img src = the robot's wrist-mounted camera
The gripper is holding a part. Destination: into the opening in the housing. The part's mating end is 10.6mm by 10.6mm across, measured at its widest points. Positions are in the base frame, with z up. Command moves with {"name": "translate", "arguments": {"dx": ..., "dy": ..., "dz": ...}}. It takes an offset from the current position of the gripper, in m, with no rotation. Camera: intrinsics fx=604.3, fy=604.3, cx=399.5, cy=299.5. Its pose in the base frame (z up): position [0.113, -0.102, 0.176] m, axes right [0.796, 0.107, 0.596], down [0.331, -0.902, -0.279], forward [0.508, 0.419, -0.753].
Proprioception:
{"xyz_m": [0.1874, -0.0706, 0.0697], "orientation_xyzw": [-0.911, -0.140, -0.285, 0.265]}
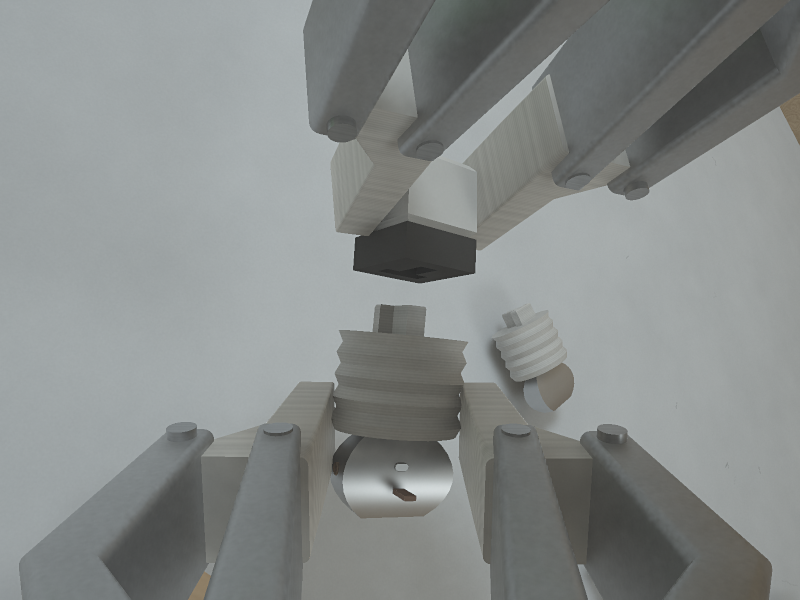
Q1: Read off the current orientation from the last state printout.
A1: [-0.911, -0.140, -0.285, 0.265]

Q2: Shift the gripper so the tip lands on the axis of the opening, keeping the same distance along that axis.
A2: {"name": "translate", "arguments": {"dx": 0.0000, "dy": -0.0003, "dz": 0.0016}}
